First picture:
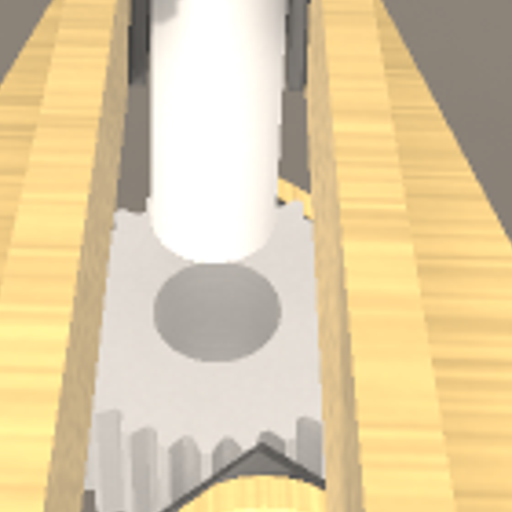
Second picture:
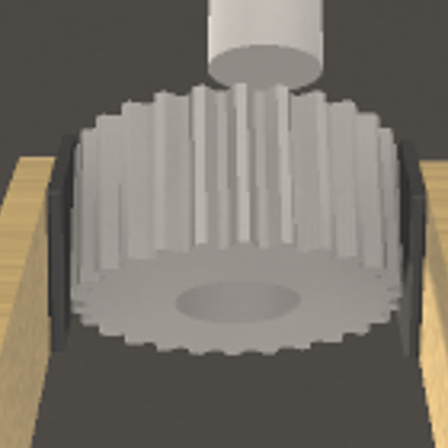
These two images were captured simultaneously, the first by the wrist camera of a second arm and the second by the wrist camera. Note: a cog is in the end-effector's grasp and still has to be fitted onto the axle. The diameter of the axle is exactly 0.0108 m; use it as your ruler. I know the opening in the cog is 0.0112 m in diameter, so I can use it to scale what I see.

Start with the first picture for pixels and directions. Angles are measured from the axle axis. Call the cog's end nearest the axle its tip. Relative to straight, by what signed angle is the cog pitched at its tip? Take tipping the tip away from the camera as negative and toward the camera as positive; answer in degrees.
+2.1°

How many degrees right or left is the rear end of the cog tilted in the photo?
2.0° right.

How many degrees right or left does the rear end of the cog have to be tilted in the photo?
2.0° left.

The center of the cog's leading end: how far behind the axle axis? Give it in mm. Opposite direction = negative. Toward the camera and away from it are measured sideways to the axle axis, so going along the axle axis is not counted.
-2.7

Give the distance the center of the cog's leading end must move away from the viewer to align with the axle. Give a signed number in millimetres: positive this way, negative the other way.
2.7
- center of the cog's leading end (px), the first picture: (216, 310)
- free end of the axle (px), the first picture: (213, 216)
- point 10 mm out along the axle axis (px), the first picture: (210, 296)
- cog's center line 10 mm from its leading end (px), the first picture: (218, 383)
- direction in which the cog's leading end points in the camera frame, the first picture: [-0.01, -0.80, -0.60]
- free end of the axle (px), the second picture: (265, 69)
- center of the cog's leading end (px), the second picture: (234, 154)
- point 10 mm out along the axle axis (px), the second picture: (264, 168)
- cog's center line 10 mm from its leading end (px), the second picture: (237, 256)
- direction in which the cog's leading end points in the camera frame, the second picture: [-0.02, -0.89, 0.45]
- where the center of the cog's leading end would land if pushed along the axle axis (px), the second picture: (236, 66)
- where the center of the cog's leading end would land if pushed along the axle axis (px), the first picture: (219, 239)
